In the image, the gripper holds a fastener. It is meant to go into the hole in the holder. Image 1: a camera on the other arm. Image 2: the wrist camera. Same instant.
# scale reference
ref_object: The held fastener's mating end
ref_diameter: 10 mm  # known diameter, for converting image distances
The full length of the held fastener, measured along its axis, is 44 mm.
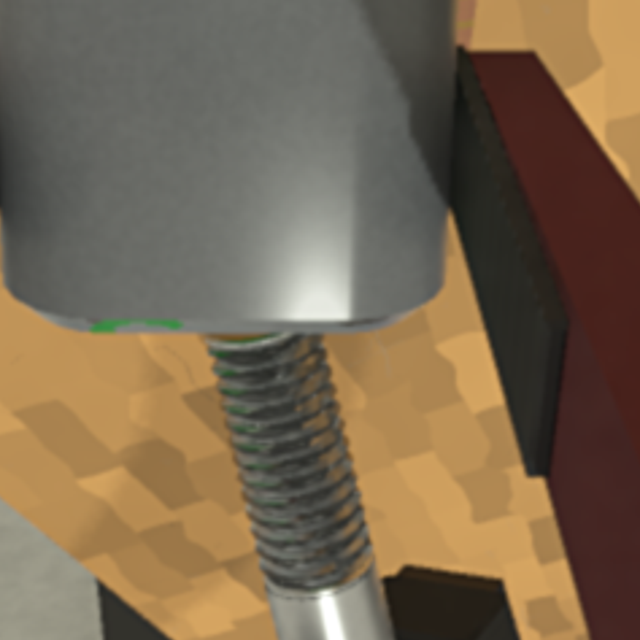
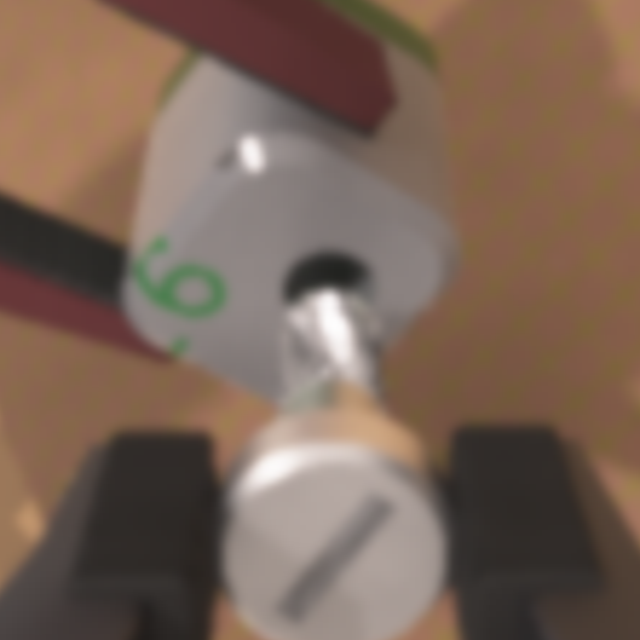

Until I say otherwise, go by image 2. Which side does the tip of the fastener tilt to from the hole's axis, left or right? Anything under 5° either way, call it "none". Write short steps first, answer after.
Tip at (330, 331)
30 mm back along its center line: (332, 470)
If it were straight, that would be at (330, 547)
The difference has a component of 2.4 px right
At about 11.53 px/mm, that's 2.4 / 11.53 = 0.2 mm
Its back end leans asin(0.2 / 30) = 0° that way
Answer: none
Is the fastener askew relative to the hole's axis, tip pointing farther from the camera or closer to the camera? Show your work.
If it were straight, the fastener would be seen about 39° from end-on
It's seen about 23° from end-on
Its back end leans 39 - 23 = 16° closer to the camera, so its tip points farther from the camera
Answer: farther
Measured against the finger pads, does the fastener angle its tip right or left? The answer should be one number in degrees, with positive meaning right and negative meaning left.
0
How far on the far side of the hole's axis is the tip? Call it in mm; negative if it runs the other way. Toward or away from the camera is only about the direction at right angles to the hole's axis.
0.0
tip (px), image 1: (259, 318)
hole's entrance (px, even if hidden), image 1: (260, 239)
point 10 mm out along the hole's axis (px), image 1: (259, 350)
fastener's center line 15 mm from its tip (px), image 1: (300, 487)
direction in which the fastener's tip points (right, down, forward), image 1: [-0.23, -0.97, -0.10]
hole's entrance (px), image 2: (330, 289)
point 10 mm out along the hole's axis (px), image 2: (330, 349)
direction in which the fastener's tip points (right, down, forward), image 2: [0.02, -0.37, 0.93]
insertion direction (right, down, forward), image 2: [0.02, -0.61, 0.79]
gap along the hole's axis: 7.1 mm
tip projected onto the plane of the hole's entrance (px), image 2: (330, 289)
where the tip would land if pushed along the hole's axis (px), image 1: (260, 239)
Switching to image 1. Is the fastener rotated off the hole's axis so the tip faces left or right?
left
